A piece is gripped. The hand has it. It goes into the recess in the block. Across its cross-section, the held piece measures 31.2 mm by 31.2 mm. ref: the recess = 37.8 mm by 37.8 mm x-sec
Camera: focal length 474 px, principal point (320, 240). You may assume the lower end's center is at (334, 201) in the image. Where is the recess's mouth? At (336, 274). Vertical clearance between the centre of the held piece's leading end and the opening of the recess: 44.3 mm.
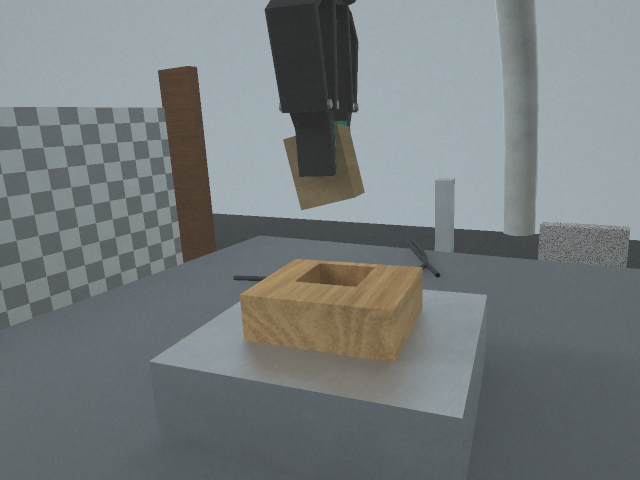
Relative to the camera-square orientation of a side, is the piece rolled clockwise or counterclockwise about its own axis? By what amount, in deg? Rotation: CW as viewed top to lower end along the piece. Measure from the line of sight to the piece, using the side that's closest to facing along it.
14° clockwise
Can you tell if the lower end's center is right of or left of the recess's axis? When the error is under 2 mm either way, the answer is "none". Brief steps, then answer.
Lower end at (334, 201), recess at (336, 274)
Gap along the axis ≈ 44.3 mm
Pushed straight in, it lands at (337, 274)
Its miss has a component of 1.0 px right
Scale that way ≈ 1.67 px/mm
Offset = 1.0 / 1.67 = 0.6 mm
Answer: none
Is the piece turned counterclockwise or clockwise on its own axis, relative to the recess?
Counterclockwise
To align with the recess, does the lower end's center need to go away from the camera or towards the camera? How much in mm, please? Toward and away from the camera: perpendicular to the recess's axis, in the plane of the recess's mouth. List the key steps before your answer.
Lower end at (334, 201), recess at (336, 274)
Gap along the axis ≈ 44.3 mm
Pushed straight in, it lands at (337, 274)
Its miss has a component of 0.3 px towards the camera
Scale that way ≈ 0.51 px/mm
Offset = 0.3 / 0.51 = 0.6 mm
Answer: 0.6 mm away
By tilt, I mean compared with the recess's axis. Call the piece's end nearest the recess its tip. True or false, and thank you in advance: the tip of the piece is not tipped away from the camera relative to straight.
True
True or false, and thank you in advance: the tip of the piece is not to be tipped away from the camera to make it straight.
False
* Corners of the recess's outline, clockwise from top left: (294, 281), (319, 263), (375, 267), (356, 286)
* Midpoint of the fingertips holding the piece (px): (327, 171)
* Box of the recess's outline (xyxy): [294, 263, 375, 286]
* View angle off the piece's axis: 87°
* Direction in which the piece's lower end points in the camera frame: [0.25, 0.96, 0.12]
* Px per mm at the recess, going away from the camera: 0.5
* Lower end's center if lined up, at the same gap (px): (333, 201)
